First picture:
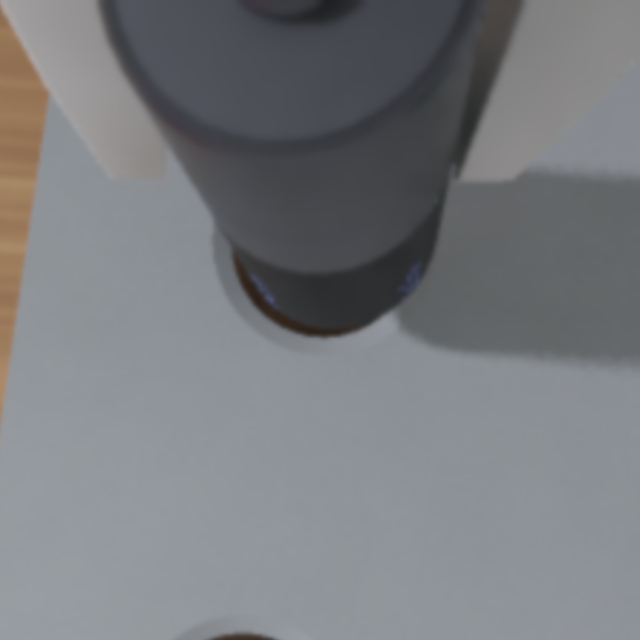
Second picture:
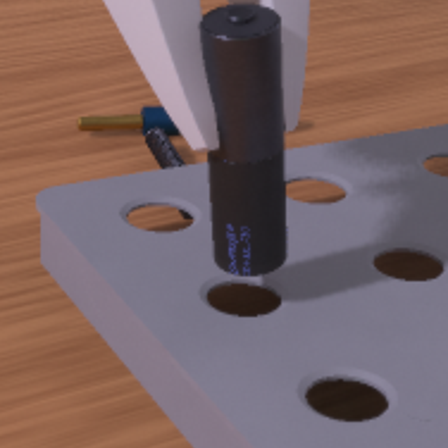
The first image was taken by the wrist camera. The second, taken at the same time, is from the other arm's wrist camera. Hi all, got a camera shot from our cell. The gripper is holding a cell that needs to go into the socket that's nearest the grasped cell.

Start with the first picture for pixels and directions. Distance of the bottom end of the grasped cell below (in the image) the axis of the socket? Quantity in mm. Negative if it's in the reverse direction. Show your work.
Tip at [338, 227], socket at [325, 239]
Gap along the axis ≈ 8.9 mm
Pushed straight in, it lands at [325, 254]
Its miss has a component of 14.8 px toward the bottom of the picture
Scale that way ≈ 13.08 px/mm
Offset = 14.8 / 13.08 = 1.1 mm
So: 1.1

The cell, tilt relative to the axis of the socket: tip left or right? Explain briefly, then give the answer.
Tip at [338, 227]
30 mm back along its center line: [317, 110]
If it were straight, that would be at [409, 86]
The difference has a component of 91.1 px left
At about 20.01 px/mm, that's 91.1 / 20.01 = 4.6 mm
Its top leans asin(4.6 / 30) = 9° that way, so its tip points right
So: right

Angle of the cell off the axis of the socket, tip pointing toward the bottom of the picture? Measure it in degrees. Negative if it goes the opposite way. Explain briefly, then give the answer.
Tip at [338, 227]
30 mm back along its center line: [317, 110]
If it were straight, that would be at [409, 86]
The difference has a component of 21.4 px toward the bottom of the picture
At about 20.95 px/mm, that's 21.4 / 20.95 = 1.0 mm
Its top leans asin(1.0 / 30) = 2° that way, so its tip points toward the top of the picture
So: -2
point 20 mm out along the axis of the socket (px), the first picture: [360, 168]
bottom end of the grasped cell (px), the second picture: [250, 256]
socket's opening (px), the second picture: [244, 294]
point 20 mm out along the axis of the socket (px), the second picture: [250, 203]
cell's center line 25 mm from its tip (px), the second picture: [245, 144]
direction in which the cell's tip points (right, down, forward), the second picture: [0.05, 0.81, 0.59]
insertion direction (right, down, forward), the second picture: [-0.05, 0.87, 0.49]
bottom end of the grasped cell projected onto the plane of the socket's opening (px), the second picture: [247, 296]

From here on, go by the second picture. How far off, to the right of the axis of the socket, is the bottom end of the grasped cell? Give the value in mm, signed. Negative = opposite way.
0.7

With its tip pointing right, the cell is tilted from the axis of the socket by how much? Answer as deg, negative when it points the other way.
5

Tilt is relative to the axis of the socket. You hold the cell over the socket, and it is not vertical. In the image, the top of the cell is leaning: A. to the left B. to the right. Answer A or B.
A
